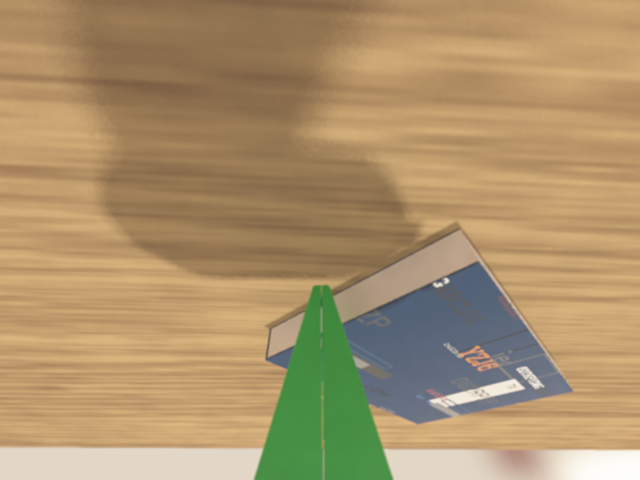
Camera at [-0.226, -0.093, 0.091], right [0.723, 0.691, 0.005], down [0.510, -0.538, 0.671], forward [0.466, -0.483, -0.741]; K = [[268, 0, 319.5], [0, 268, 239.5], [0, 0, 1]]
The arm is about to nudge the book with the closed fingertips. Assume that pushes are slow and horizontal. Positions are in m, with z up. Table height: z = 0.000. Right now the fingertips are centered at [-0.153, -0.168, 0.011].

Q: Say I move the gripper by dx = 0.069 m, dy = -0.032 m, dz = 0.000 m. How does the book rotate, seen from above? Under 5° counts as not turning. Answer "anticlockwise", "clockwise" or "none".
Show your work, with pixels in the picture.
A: The push goes from [321, 290] to [362, 355].
In the picture, it goes mostly down.
The center of mass is at [430, 362].
The push's line passes left of the center of mass.
Pushing down, left of the center of mass, turns it counterclockwise.
Answer: anticlockwise
